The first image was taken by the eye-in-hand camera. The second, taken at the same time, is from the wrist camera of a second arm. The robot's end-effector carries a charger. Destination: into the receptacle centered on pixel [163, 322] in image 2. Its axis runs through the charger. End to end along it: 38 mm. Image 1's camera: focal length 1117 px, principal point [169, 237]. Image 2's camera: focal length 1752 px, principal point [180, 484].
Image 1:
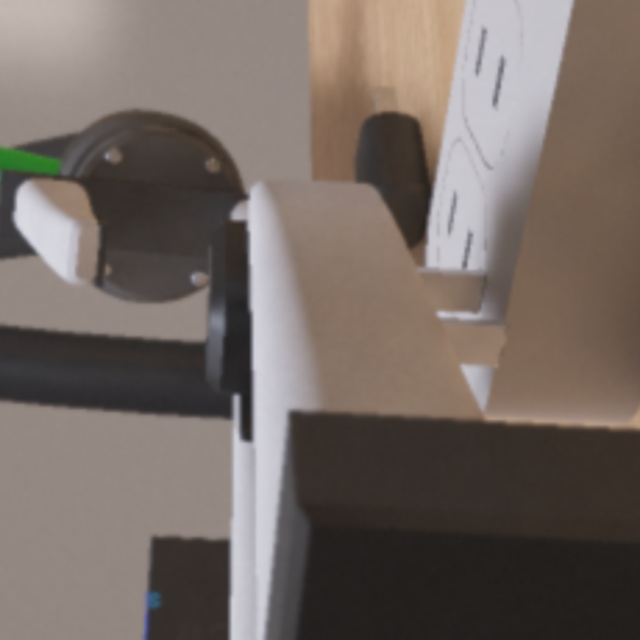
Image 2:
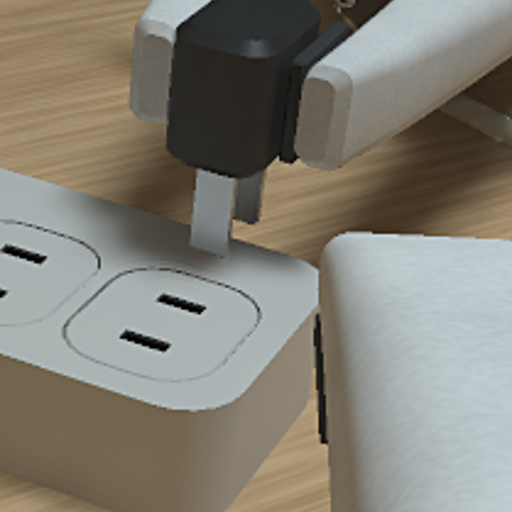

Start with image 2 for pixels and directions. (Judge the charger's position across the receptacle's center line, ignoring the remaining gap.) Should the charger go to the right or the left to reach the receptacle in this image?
The left

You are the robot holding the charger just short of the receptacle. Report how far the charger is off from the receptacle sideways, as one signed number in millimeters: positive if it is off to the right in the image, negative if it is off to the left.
+8.1 mm

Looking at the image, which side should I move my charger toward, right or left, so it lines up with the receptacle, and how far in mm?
Left, 8.1 mm

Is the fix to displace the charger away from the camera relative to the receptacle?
No
